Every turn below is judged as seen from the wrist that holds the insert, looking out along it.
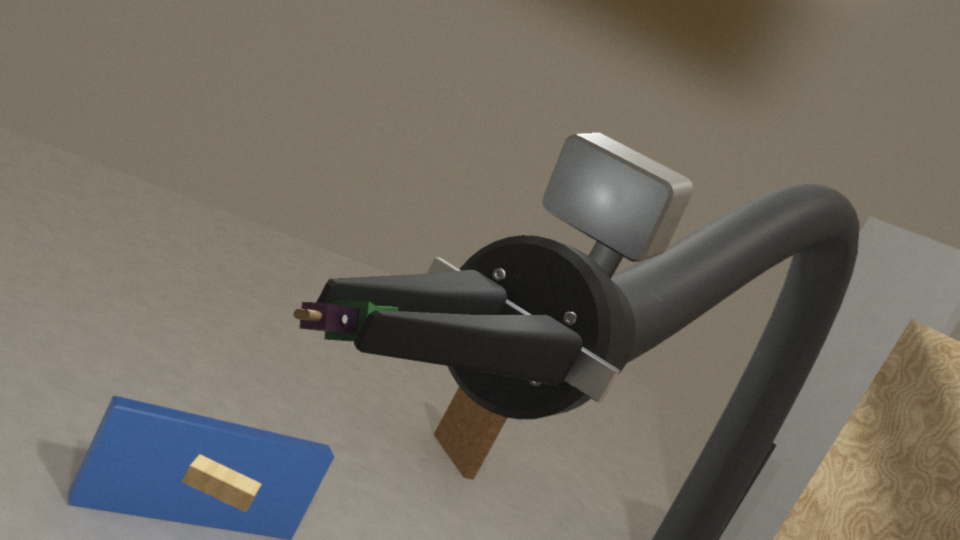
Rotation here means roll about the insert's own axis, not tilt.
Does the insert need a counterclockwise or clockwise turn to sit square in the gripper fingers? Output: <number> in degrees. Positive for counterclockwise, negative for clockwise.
27
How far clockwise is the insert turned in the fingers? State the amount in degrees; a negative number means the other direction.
27
